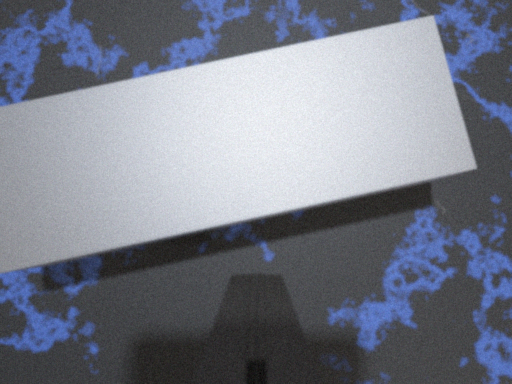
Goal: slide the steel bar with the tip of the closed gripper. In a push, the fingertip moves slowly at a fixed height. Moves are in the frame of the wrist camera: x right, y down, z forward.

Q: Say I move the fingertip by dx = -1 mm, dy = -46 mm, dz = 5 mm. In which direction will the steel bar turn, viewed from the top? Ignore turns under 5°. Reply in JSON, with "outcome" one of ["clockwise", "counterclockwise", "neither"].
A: {"outcome": "counterclockwise"}

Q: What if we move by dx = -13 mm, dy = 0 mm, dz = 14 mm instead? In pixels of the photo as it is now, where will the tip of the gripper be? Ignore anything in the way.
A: [215, 282]

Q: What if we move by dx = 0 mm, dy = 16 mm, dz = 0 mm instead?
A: [256, 354]

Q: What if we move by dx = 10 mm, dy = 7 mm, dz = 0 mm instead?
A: [292, 323]

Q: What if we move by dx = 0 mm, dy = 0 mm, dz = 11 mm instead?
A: [256, 285]
